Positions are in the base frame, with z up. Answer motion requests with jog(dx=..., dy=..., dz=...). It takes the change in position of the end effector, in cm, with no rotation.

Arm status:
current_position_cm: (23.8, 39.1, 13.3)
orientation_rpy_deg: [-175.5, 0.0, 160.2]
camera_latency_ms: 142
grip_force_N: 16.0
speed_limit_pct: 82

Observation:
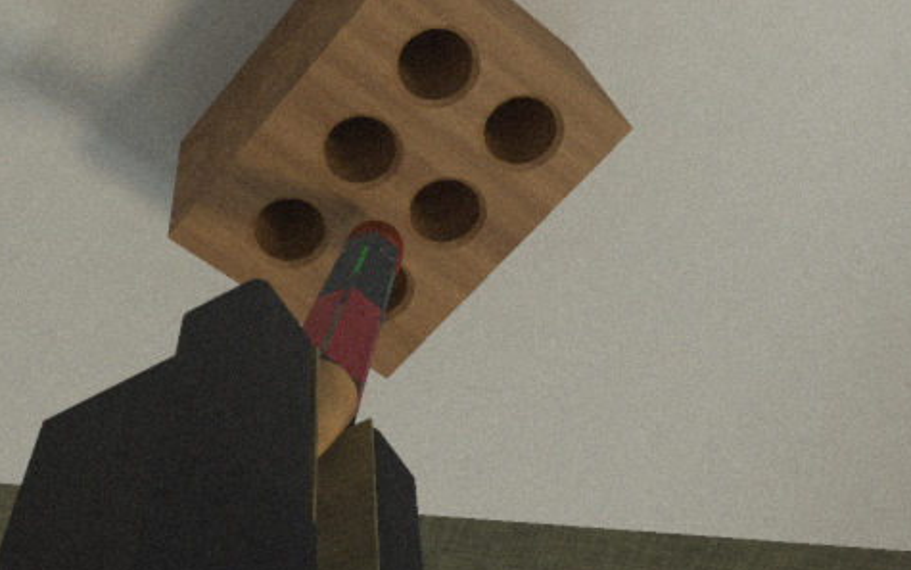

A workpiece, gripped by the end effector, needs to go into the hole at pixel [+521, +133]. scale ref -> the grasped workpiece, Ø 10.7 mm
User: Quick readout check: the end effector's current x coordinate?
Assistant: 23.8

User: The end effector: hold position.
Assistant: jog(dx=0.0, dy=0.0, dz=0.0)

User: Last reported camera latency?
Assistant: 142 ms

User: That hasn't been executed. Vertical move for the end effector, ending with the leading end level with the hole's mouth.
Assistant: jog(dx=0.0, dy=0.0, dz=-0.8)
